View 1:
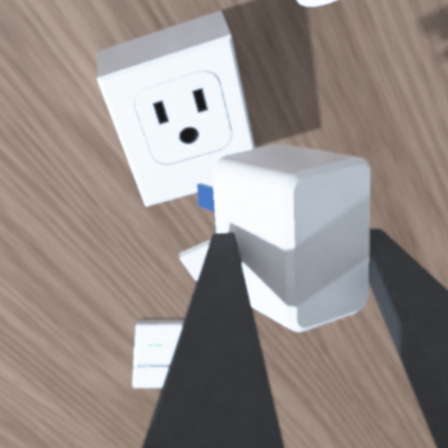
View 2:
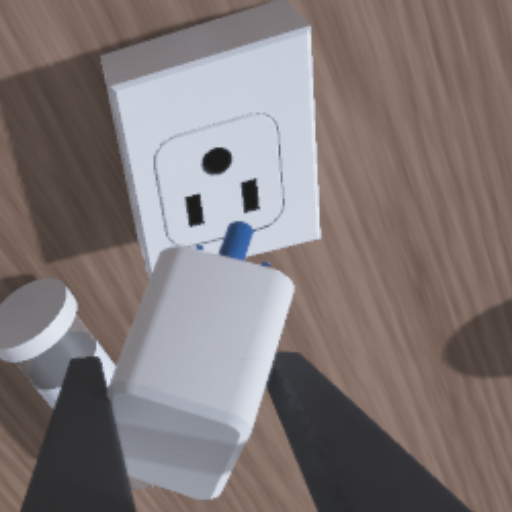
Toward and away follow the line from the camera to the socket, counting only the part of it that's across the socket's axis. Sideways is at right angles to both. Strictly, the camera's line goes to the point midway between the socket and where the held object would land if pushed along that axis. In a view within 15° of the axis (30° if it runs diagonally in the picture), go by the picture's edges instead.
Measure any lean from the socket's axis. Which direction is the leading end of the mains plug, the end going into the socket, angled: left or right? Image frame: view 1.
left
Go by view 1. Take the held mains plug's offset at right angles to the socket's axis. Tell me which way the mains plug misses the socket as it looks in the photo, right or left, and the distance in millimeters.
Right, 4.7 millimeters
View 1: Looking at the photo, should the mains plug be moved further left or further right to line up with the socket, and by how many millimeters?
Further left, 4.7 mm
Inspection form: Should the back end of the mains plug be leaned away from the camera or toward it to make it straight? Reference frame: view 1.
The back end should be leaned 19° away from the camera.
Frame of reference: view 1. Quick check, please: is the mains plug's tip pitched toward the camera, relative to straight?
No
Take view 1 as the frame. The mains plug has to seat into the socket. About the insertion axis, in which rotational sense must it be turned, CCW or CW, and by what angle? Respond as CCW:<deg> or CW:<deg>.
CCW:16
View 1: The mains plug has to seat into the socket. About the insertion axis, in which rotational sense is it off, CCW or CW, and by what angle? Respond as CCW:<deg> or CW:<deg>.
CW:16
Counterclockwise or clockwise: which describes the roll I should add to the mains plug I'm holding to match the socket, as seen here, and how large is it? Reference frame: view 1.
Counterclockwise, 16°.
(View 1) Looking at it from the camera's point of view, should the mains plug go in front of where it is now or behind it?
front
